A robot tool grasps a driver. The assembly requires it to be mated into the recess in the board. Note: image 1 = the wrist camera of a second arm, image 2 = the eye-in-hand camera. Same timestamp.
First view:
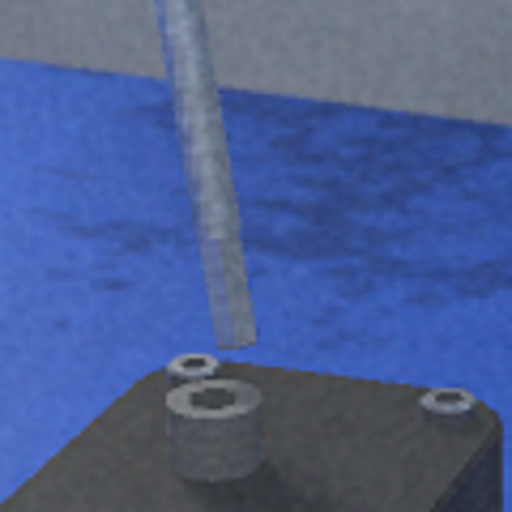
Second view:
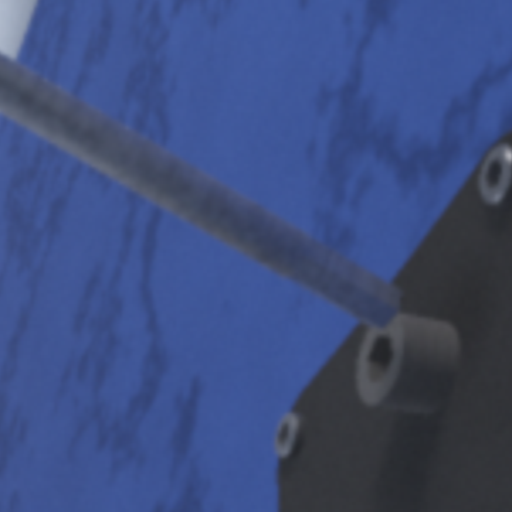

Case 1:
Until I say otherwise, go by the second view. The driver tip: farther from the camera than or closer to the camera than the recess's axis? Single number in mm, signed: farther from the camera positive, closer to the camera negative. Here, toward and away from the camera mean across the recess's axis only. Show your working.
The second view: tip at x=389, y=310, recess at x=379, y=357
The first view: tip at x=238, y=346, recess at x=214, y=398
Let g be the gap along the axis, d the offset away from the second view's camera, and s the offset downward in the second view
s ≈ -4.1 mm
In the second view it looks 0.1 mm out along the axis: 0.88 g + 0.47 d + 0.01 s = 0.1
In the first view it looks 2.4 mm across the axis (right is positive): -0.91 d + 0.42 s = 2.4
Solving: g = 2.6 mm, d = -4.5 mm
So: -4.5

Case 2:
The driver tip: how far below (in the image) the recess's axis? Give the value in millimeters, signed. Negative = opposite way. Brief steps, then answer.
Tip at x=389, y=310, recess at x=379, y=357
Gap along the axis ≈ 2.5 mm
Pushed straight in, it lands at x=413, y=315
Its miss has a component of 48.0 px up in the image
Scale that way ≈ 11.74 px/mm
Offset = 48.0 / 11.74 = 4.1 mm
So: -4.1

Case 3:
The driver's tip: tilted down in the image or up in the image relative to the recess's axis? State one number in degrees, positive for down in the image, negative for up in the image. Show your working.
Tip at x=389, y=310
30 mm back along its center line: x=91, y=135
If it were straight, that would be at x=53, y=235
The difference has a component of 106.3 px up in the image
At about 12.79 px/mm, that's 106.3 / 12.79 = 8.3 mm
Its tail end leans asin(8.3 / 30) = 16° that way, so its tip points down in the image
So: 16
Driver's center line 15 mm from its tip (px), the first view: x=209, y=180
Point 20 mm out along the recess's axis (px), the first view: x=205, y=182
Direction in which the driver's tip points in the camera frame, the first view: [0.16, 0.98, 0.13]
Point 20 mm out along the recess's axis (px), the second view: x=173, y=315
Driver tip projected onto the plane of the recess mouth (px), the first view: x=239, y=371

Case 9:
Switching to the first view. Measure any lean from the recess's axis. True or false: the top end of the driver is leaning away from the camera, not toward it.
True

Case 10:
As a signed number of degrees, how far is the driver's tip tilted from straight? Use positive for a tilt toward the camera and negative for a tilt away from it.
+14°

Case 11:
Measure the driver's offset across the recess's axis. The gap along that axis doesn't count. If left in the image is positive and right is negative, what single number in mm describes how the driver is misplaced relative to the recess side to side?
-2.3 mm
